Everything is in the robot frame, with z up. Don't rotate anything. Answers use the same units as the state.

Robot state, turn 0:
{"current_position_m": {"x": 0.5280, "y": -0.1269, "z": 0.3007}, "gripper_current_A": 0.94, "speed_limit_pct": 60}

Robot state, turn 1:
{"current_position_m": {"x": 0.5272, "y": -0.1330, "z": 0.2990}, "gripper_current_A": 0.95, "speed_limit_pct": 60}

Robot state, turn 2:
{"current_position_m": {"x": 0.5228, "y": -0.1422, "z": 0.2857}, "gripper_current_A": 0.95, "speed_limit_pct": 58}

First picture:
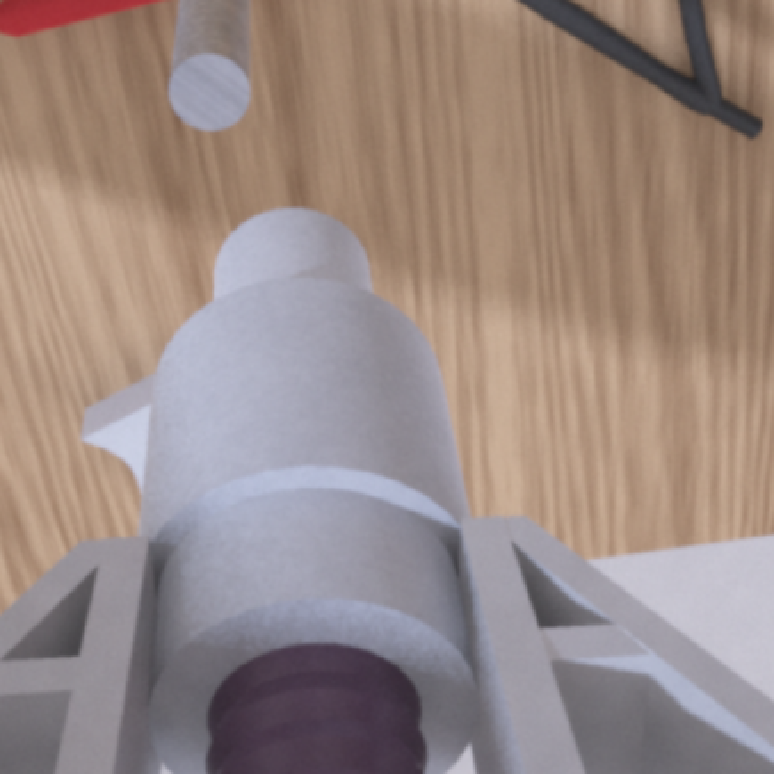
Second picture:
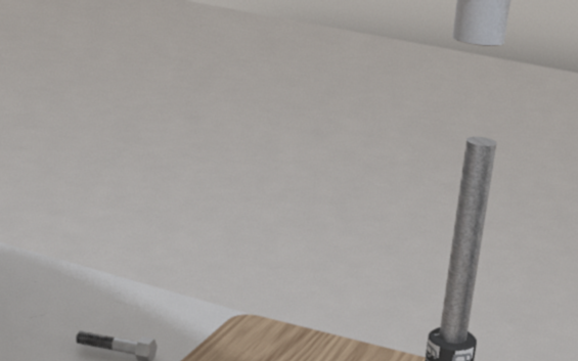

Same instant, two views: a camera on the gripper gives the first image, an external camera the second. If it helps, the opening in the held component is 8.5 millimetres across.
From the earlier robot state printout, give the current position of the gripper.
{"x": 0.5228, "y": -0.1422, "z": 0.2857}
